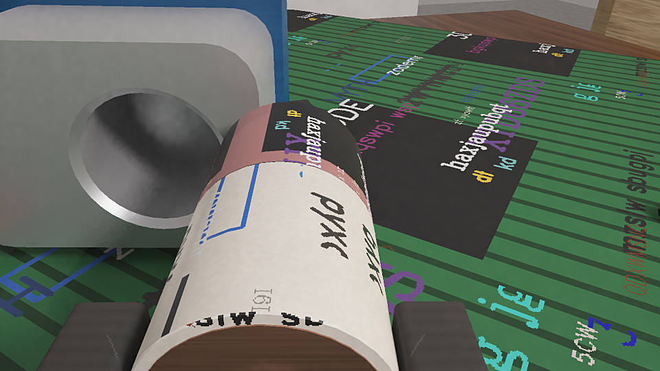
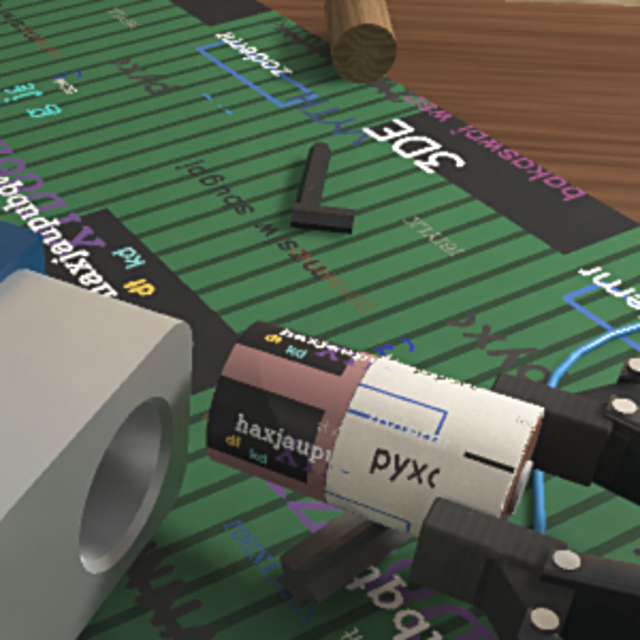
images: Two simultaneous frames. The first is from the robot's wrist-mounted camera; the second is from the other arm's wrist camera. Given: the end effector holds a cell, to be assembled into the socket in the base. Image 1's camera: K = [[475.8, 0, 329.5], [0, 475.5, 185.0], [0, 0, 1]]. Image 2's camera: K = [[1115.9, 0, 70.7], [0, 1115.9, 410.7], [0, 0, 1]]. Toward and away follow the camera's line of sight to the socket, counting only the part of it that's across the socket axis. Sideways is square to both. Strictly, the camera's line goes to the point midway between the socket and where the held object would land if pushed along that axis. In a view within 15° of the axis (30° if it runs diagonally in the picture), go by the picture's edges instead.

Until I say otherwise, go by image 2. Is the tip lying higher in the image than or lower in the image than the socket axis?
Higher

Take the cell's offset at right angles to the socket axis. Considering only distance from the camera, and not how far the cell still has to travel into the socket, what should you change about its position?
Move it closer to the camera
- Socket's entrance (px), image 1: [151, 164]
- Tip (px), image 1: [290, 169]
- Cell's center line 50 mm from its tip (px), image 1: [273, 341]
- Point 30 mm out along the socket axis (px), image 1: [103, 238]
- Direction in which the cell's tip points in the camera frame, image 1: [-0.02, -0.51, 0.86]
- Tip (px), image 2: [237, 391]
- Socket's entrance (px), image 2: [128, 485]
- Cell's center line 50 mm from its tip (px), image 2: [461, 468]
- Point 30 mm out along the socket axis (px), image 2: [261, 539]
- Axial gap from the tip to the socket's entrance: 8 mm
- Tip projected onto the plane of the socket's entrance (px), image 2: [205, 379]
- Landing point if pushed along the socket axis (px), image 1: [292, 153]
